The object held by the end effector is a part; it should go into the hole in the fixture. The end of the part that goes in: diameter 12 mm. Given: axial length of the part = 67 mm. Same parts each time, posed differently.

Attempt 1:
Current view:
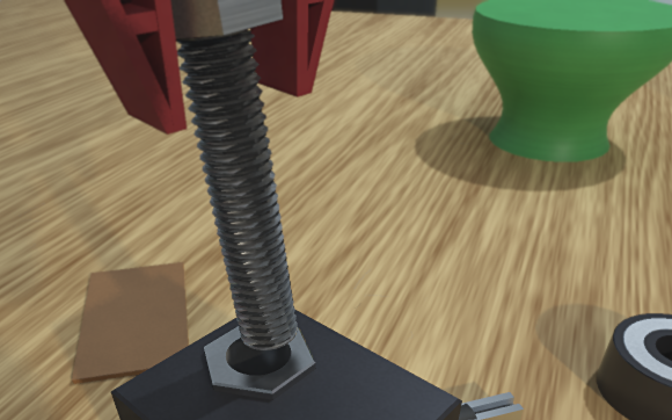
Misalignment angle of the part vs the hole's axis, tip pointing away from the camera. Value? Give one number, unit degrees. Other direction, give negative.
-2.5

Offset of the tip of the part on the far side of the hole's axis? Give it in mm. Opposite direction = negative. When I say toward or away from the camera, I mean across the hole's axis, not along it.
1.1

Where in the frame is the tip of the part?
[269, 334]

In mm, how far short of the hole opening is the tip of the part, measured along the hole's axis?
3.9 mm

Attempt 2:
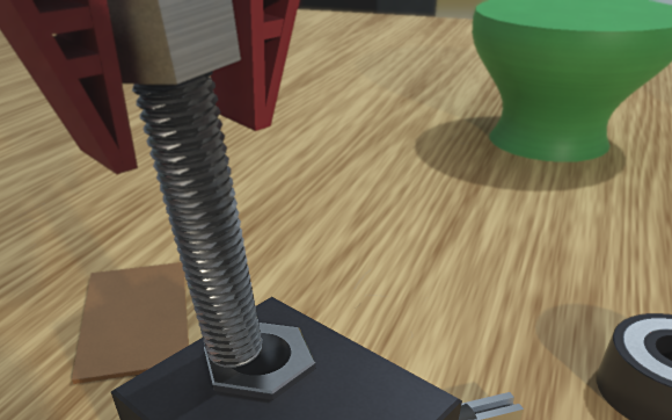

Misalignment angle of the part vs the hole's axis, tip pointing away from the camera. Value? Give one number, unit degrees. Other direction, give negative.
2.7

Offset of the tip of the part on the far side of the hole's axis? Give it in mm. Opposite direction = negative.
1.6

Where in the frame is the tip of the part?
[235, 348]

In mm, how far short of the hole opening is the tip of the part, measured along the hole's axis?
0.6 mm

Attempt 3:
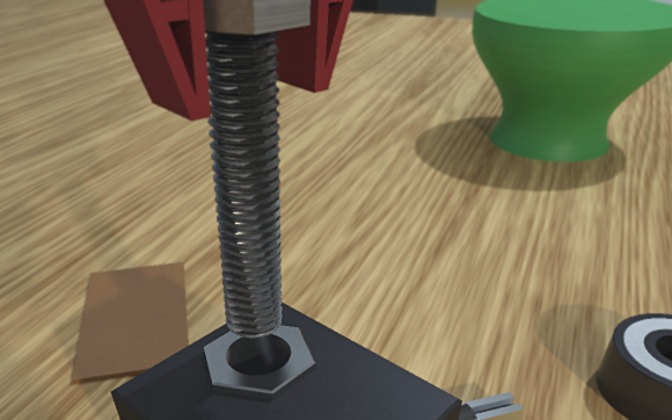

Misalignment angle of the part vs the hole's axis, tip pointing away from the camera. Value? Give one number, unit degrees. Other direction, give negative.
-0.3

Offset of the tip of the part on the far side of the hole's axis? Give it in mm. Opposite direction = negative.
5.7

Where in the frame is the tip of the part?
[254, 322]

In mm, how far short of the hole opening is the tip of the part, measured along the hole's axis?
3.8 mm

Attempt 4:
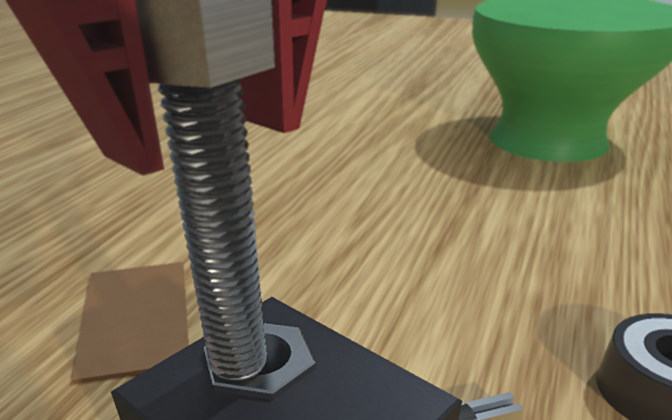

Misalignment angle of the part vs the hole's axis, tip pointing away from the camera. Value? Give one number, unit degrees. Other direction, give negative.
2.5

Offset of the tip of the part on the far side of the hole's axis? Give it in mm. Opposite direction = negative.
-2.8

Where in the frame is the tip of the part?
[237, 361]

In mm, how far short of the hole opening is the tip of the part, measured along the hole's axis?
0.9 mm

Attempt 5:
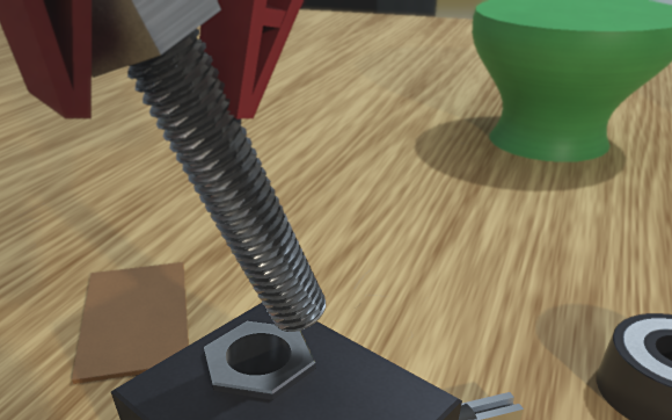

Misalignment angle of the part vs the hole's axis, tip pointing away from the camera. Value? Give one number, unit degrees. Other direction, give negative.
6.1

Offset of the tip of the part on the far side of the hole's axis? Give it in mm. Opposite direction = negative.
3.5

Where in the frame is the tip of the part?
[300, 311]

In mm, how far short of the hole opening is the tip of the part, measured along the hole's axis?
7.3 mm

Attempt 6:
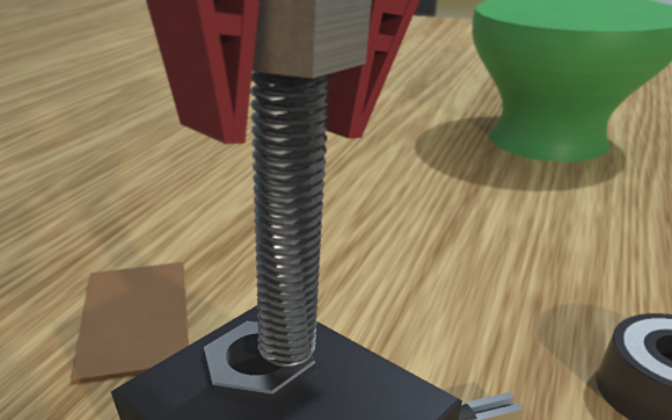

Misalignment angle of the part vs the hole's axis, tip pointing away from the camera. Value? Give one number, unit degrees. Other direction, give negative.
1.9

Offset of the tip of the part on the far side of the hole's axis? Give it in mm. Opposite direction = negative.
0.1

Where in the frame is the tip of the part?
[286, 348]

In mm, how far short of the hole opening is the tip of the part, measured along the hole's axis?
0.5 mm

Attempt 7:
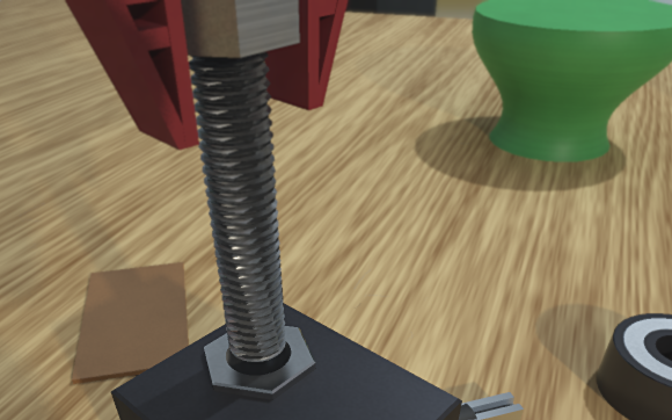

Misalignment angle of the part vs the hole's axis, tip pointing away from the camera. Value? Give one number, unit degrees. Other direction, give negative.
0.0

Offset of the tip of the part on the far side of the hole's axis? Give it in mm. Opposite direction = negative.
0.0

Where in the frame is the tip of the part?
[257, 344]

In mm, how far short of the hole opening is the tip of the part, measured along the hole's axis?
2.3 mm

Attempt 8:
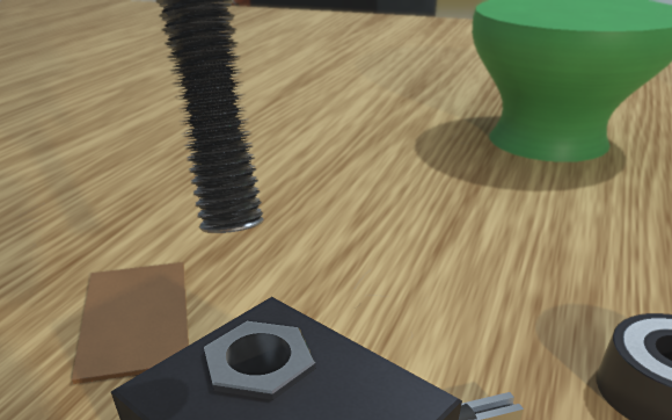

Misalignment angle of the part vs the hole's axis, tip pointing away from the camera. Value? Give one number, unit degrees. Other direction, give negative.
-15.9

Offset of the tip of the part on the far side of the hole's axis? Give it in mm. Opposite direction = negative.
3.9

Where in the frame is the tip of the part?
[232, 225]

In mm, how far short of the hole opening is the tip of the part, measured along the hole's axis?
27.3 mm
